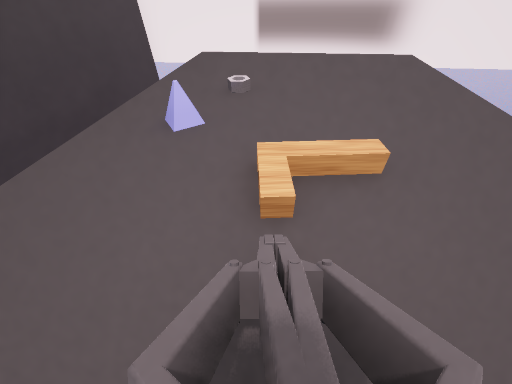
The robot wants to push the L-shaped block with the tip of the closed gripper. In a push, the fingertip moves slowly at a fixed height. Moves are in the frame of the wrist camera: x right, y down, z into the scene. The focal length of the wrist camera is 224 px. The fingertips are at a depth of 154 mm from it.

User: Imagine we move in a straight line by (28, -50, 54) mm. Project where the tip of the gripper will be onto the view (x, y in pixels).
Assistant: (299, 183)

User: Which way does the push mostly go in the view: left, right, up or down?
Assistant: up

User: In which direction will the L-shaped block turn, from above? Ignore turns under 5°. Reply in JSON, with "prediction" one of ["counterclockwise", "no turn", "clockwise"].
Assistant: {"prediction": "no turn"}
